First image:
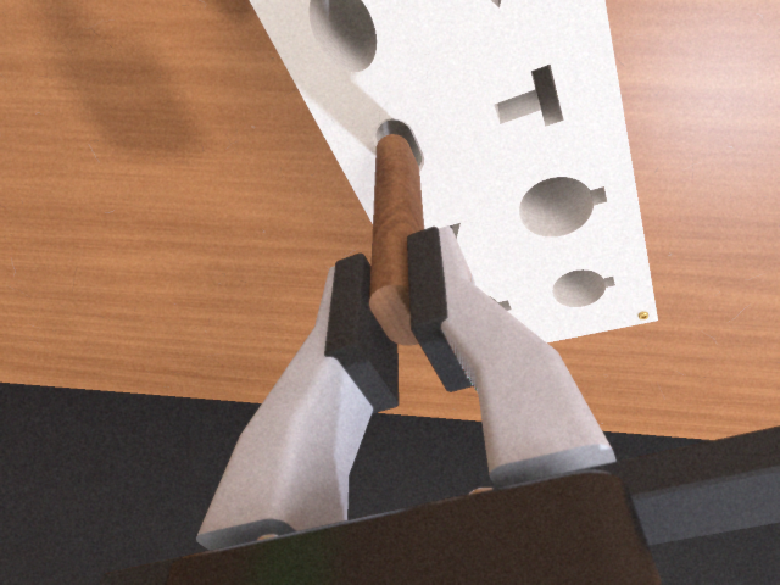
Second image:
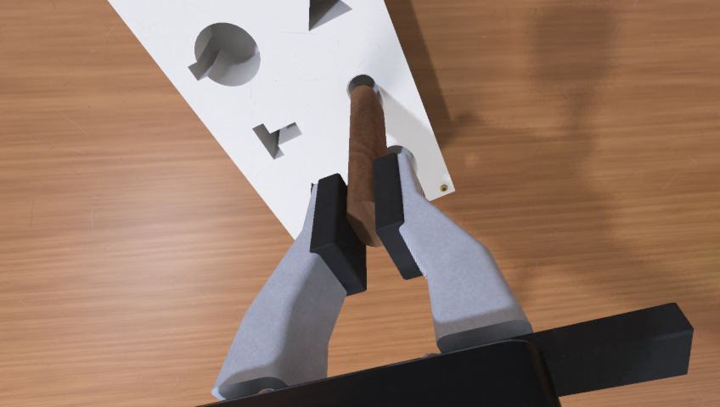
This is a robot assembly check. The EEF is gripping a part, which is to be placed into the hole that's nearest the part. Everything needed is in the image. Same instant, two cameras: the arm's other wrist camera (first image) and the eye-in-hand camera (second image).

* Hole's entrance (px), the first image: [398, 149]
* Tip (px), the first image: [398, 161]
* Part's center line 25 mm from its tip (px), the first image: [399, 199]
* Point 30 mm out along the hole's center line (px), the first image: [390, 195]
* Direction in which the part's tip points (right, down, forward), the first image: [0.00, -0.65, 0.76]
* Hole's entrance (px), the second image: [366, 97]
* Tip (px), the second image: [367, 105]
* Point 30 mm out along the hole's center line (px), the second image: [374, 127]
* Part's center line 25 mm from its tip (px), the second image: [368, 134]
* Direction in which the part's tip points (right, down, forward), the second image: [0.00, -0.65, 0.76]
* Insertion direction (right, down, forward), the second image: [-0.10, -0.62, 0.78]
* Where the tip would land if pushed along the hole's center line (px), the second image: [365, 97]
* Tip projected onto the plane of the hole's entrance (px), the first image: [400, 148]
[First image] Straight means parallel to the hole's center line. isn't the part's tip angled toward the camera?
no
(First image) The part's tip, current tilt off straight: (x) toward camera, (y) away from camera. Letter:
y
